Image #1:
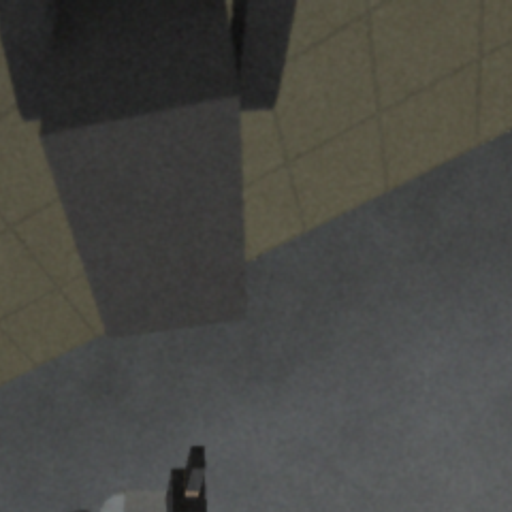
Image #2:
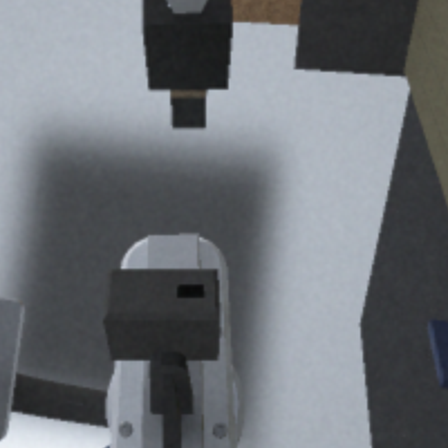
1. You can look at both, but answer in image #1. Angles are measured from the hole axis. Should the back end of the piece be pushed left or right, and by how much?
Right, 14°
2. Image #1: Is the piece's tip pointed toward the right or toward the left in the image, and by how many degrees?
Toward the right, 14°
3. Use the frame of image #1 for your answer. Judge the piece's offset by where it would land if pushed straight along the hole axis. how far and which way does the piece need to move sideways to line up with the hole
2.6 mm right
